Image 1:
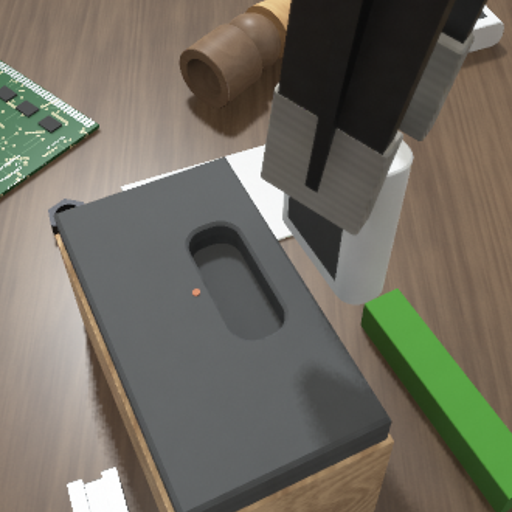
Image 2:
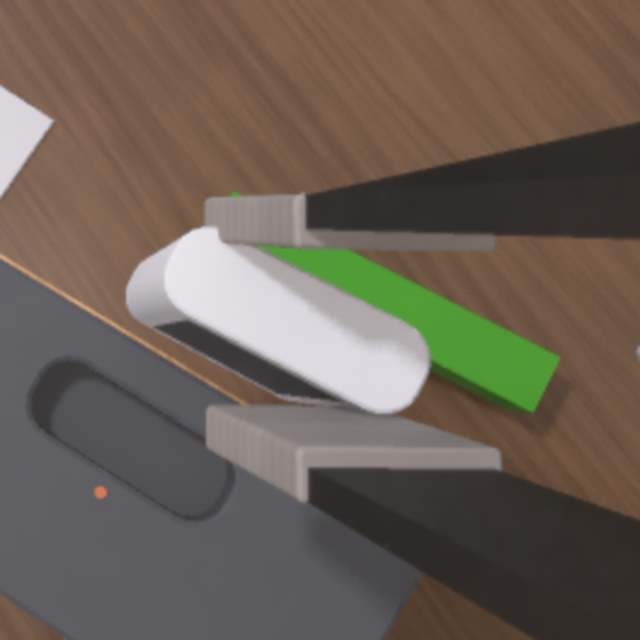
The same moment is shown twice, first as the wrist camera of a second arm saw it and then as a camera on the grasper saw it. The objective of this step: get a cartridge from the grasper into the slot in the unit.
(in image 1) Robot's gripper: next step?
Roll the cartridge 3° clockwise, as seen from its back end. Move the cartridge 25 mm to the left and 9 mm nearer to the camera. Then guide it straight in.
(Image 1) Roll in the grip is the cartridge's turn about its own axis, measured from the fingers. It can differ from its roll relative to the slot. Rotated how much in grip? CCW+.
-28°
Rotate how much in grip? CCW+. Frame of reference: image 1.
+28°
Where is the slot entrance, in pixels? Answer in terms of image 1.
(235, 277)
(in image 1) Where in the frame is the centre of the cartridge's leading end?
(331, 250)
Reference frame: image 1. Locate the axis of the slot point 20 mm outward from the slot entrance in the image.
(232, 228)
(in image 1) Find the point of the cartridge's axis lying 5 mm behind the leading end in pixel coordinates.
(332, 238)
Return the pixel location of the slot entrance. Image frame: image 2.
(131, 439)
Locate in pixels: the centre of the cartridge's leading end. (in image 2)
(226, 327)
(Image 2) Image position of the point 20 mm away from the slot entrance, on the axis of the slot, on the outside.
(144, 449)
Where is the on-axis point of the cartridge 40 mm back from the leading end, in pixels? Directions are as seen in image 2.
(281, 319)
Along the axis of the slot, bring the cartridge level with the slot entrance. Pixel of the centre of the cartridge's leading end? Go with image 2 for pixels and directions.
(224, 327)
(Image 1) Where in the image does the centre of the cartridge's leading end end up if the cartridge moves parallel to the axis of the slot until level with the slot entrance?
(330, 253)
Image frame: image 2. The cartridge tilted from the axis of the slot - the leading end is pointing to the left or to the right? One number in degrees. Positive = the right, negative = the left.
-1
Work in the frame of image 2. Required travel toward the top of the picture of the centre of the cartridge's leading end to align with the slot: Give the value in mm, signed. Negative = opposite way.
-20
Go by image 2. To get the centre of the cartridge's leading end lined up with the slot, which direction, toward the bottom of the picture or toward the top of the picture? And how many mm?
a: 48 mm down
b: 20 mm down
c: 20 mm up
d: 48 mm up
b
